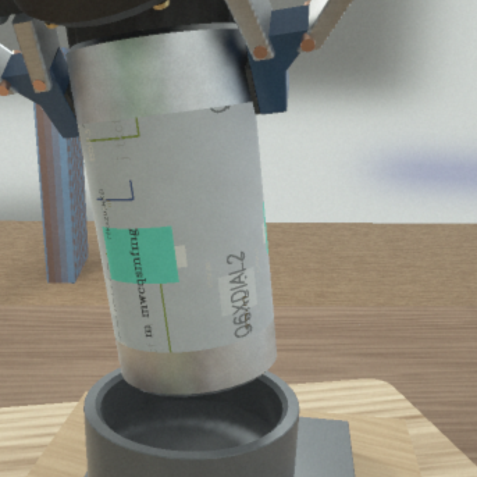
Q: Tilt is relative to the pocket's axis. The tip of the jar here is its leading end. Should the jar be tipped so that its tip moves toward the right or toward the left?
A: Its tip should move toward the left.
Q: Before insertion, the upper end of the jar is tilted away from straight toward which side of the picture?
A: Left
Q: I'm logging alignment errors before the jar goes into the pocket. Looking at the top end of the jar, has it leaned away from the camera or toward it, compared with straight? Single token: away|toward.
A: away
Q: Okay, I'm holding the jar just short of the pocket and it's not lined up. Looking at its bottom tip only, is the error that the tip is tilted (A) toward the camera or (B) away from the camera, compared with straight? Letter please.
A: A
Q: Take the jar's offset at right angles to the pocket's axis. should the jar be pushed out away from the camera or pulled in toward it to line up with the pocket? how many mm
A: pulled in toward the camera, 14.5 mm
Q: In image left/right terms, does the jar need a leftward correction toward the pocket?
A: Yes
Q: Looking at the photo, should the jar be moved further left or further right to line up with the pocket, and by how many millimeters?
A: Further left, 3.0 mm
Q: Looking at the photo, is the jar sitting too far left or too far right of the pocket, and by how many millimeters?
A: Too far right, 3.0 mm
